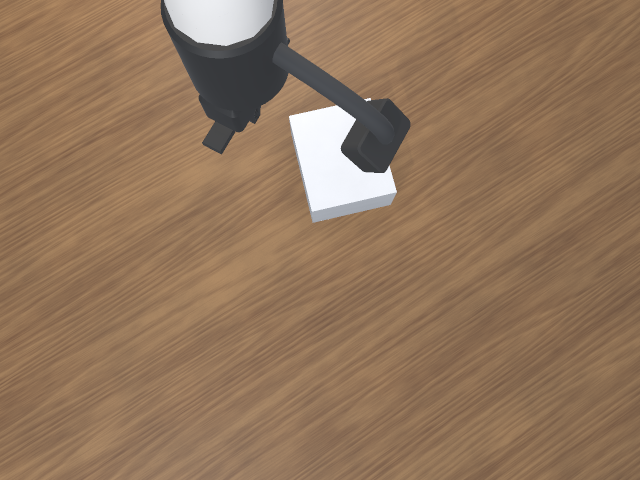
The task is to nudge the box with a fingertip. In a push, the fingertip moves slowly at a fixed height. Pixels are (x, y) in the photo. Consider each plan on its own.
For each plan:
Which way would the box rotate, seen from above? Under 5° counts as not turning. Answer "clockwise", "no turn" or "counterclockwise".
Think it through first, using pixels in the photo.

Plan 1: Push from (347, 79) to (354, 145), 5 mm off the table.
Center of mass: (341, 161)
Looking along the push, its line passes 15 mm left of the center of mass.
Pushing on the left turns it clockwise.
Answer: clockwise

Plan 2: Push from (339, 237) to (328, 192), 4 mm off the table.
Center of mass: (341, 161)
Looking along the push, its line passes 17 mm left of the center of mass.
Pushing on the left turns it clockwise.
Answer: clockwise

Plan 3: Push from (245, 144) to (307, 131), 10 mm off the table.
Center of mass: (341, 161)
Looking along the push, its line passes 40 mm left of the center of mass.
Pushing on the left turns it clockwise.
Answer: clockwise
